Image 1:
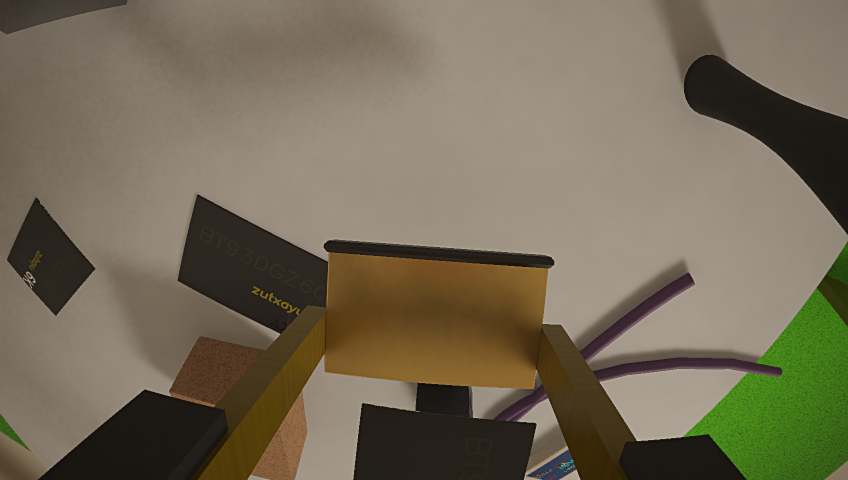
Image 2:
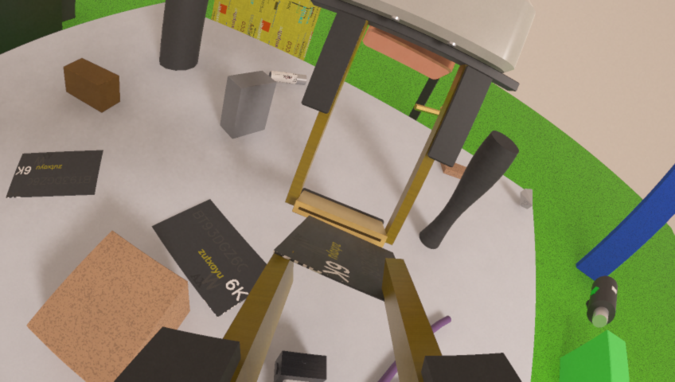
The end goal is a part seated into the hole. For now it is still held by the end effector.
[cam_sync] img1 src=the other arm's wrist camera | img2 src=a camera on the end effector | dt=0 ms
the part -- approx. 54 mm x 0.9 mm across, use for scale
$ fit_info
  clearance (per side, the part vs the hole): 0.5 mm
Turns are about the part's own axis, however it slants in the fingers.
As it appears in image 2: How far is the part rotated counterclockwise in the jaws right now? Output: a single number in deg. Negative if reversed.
-20
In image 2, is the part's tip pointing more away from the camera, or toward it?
Away
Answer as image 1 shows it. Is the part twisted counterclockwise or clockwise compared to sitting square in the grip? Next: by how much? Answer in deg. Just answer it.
20° counterclockwise
